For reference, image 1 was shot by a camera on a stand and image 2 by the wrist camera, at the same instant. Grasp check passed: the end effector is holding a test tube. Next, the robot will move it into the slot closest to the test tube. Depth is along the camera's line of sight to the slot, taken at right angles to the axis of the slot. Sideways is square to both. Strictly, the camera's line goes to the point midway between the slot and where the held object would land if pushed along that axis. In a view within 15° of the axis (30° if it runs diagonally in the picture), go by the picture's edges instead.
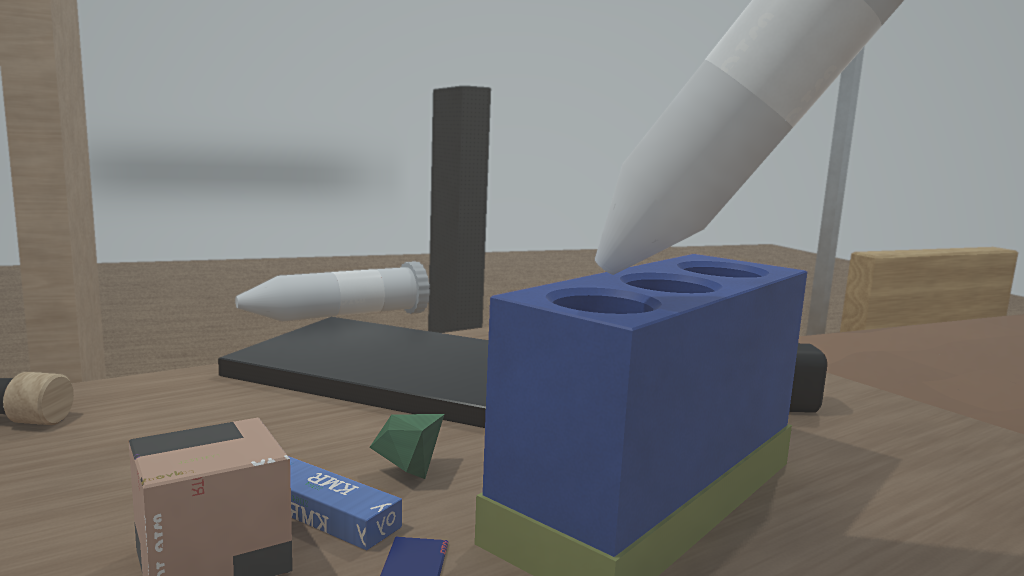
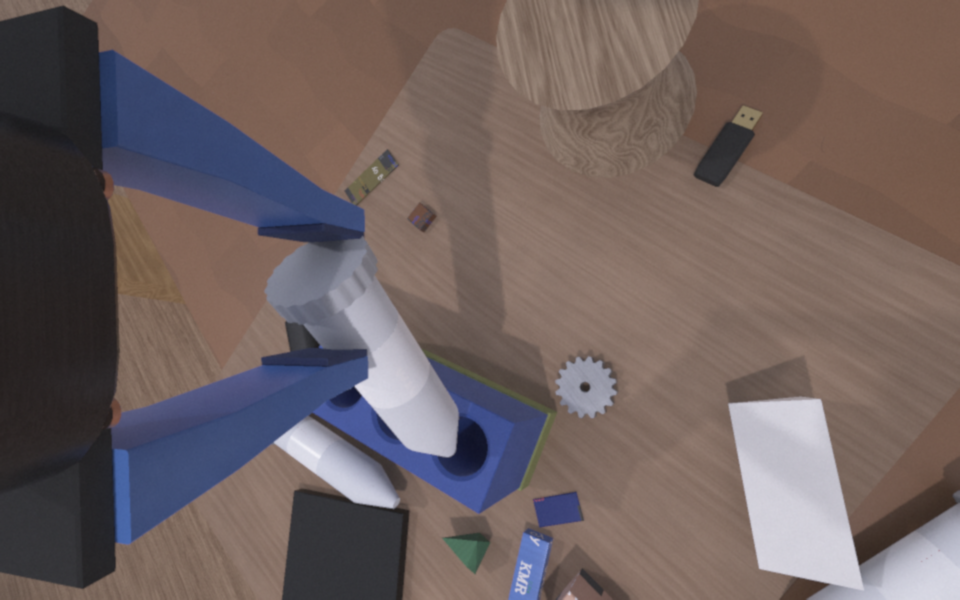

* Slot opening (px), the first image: (603, 299)
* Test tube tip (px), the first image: (604, 266)
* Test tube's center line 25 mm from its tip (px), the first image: (661, 198)
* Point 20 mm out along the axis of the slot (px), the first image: (608, 230)
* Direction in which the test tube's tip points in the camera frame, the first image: [-0.58, 0.74, 0.34]
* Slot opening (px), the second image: (459, 446)
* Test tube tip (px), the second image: (448, 450)
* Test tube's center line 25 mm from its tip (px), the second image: (429, 422)
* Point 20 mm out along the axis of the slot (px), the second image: (440, 452)
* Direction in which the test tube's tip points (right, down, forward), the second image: [0.31, 0.69, 0.65]
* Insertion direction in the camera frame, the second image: [0.39, 0.15, 0.91]
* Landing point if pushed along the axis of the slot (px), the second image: (457, 447)
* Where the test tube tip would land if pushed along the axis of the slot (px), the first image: (602, 298)

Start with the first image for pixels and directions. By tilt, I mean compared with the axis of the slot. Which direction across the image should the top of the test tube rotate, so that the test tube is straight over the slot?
Left

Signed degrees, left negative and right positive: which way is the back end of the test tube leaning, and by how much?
+34°

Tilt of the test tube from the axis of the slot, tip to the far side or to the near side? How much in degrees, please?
7° to the far side

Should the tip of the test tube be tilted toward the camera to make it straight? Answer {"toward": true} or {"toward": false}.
{"toward": true}

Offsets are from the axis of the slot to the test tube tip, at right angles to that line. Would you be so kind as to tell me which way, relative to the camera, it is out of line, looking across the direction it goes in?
Away from the camera

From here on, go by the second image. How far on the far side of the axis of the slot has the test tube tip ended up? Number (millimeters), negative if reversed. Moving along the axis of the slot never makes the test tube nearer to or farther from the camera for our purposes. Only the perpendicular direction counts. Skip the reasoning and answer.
1.3
